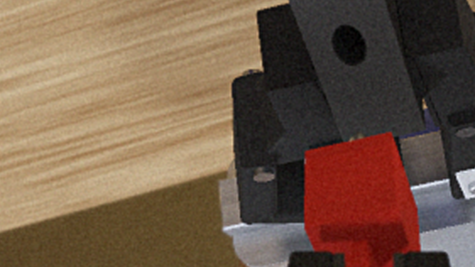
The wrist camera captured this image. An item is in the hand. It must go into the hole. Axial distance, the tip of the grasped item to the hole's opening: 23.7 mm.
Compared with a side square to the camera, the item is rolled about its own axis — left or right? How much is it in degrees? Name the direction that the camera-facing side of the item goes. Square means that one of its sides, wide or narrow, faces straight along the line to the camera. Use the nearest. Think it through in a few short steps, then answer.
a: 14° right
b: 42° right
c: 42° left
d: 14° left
Across its tip, its midline runs from [352, 145] to [370, 141]
Square to the camera, that would run from [352, 143] to [370, 142]
So it's rolled about 14° left
Answer: d
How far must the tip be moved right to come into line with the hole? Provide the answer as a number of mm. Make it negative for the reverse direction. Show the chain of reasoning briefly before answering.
Tip at [361, 143], hole at [349, 45]
Gap along the axis ≈ 23.7 mm
Pushed straight in, it lands at [357, 53]
Its miss has a component of 7.9 px right
Scale that way ≈ 5.7 px/mm
Offset = 7.9 / 5.7 = 1.4 mm
Answer: -1.4
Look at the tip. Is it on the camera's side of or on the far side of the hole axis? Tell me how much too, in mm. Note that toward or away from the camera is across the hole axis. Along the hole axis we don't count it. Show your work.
Tip at [361, 143], hole at [349, 45]
Gap along the axis ≈ 23.7 mm
Pushed straight in, it lands at [357, 53]
Its miss has a component of 8.0 px away from the camera
Scale that way ≈ 4.58 px/mm
Offset = 8.0 / 4.58 = 1.7 mm
Answer: Far side, 1.7 mm
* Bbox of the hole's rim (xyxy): [333, 25, 365, 64]
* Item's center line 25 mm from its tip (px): [365, 258]
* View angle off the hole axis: 37°
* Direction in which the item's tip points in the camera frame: [-0.03, -0.70, 0.71]
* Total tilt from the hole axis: 0°
